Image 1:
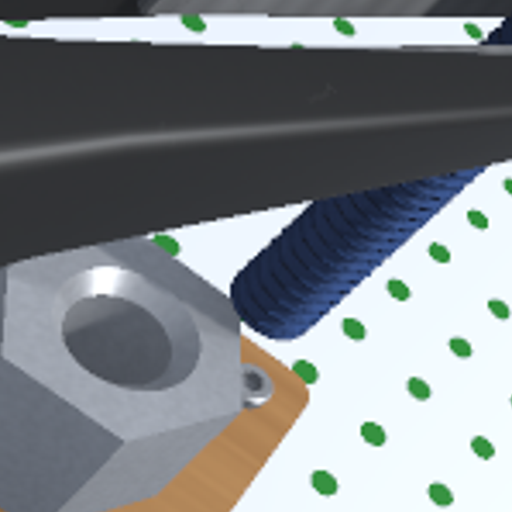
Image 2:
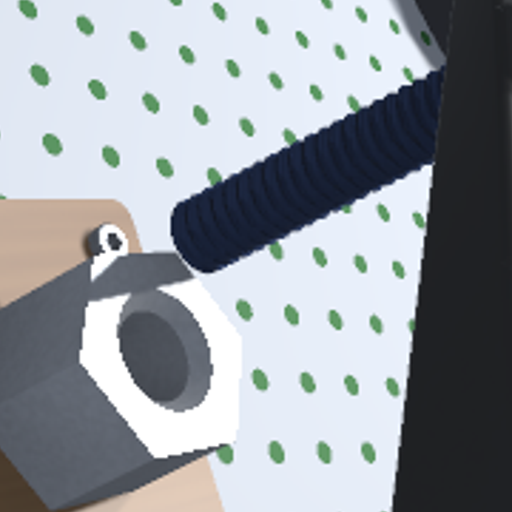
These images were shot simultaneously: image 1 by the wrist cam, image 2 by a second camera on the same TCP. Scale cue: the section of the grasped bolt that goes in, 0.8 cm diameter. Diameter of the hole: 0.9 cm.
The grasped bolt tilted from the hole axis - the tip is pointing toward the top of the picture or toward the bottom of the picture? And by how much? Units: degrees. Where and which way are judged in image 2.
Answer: Up, 2°
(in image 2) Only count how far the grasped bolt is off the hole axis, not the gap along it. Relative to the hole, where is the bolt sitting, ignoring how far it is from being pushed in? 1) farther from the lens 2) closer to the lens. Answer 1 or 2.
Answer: 1
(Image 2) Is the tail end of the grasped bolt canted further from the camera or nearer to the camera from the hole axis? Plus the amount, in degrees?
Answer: Further, 1°
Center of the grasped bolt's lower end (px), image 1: x=270, y=304
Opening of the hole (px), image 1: x=128, y=328
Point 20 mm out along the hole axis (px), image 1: x=266, y=184
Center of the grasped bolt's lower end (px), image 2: x=195, y=238
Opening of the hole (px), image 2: x=166, y=349
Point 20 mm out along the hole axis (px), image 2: x=330, y=262
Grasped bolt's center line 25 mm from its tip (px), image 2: x=398, y=134
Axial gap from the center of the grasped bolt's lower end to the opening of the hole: 1.3 mm
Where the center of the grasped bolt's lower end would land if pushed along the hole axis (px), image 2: x=185, y=243
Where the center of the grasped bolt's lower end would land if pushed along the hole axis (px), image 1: x=261, y=313
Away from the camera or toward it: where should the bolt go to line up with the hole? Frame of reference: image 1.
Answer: Toward it
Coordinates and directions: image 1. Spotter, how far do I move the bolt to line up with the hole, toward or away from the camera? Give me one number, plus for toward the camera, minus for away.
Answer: +10.7 mm
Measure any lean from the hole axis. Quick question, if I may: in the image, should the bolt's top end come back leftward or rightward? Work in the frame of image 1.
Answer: It should come back 2° leftward.
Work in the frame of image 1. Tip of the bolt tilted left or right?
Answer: Left
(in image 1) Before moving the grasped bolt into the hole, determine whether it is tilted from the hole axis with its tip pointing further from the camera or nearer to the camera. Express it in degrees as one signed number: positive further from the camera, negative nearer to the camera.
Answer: +1
